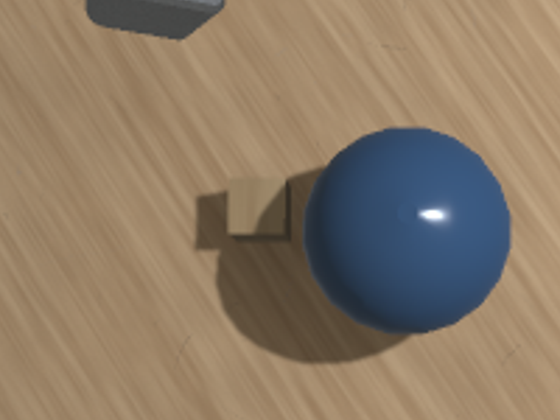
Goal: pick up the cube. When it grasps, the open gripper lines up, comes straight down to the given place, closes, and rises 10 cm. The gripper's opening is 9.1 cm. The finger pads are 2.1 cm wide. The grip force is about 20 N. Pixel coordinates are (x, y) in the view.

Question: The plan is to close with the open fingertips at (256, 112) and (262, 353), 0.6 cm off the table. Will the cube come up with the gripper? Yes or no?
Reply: Yes
